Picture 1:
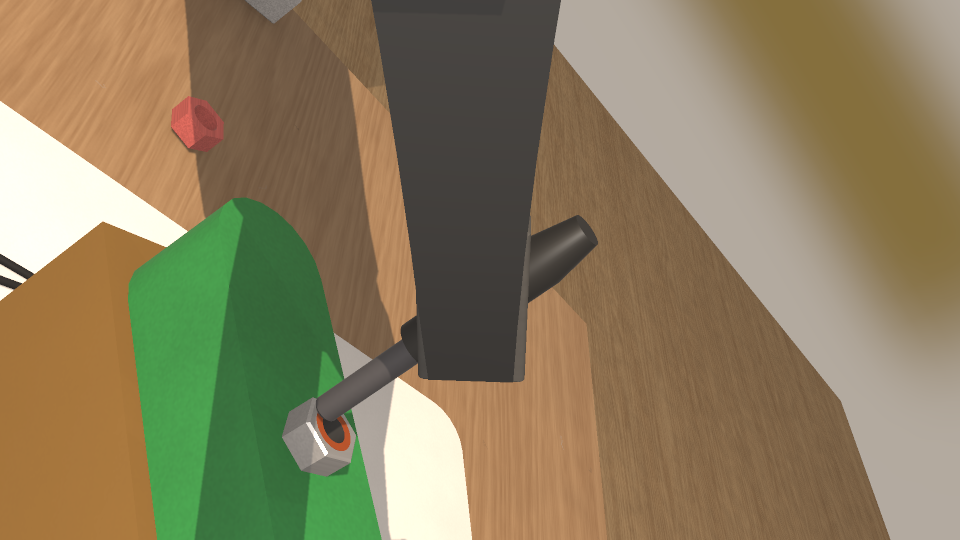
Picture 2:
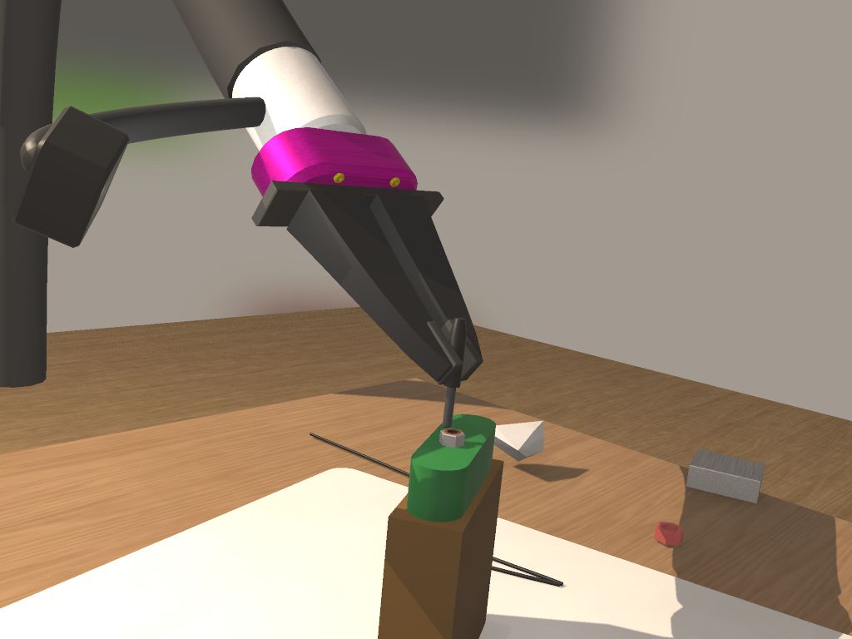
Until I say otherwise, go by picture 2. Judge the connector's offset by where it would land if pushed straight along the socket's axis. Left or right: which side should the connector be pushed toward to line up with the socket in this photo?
right
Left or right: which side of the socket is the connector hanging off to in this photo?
left
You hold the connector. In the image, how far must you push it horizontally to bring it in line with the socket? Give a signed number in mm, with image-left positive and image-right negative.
-3 mm
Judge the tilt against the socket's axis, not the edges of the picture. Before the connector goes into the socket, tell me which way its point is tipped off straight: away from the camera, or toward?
Toward
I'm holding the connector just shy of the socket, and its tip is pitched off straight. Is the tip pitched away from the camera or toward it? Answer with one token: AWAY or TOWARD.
TOWARD
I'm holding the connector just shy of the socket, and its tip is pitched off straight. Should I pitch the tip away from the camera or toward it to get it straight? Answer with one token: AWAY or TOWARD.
AWAY
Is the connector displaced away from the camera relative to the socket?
Yes
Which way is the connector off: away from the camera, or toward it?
away
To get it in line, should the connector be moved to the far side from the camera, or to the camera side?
To the camera side, 2 mm.
